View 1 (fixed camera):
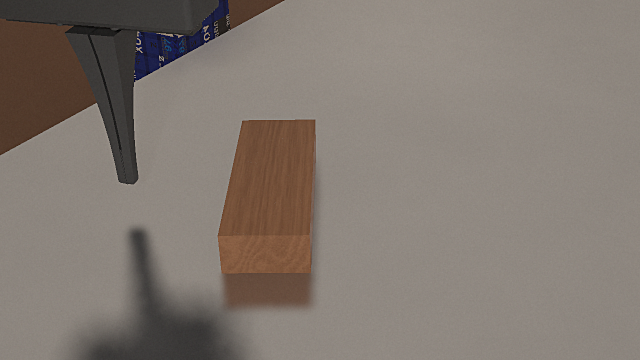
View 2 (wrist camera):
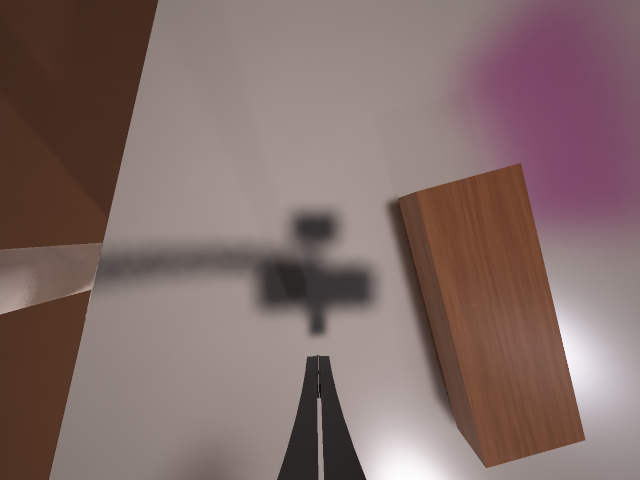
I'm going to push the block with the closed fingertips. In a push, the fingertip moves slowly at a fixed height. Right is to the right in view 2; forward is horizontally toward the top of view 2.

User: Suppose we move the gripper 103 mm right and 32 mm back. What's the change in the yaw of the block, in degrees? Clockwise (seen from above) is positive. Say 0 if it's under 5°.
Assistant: -19

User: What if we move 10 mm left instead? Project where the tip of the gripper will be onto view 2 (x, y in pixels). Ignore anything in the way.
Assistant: (298, 361)

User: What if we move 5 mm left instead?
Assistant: (308, 360)
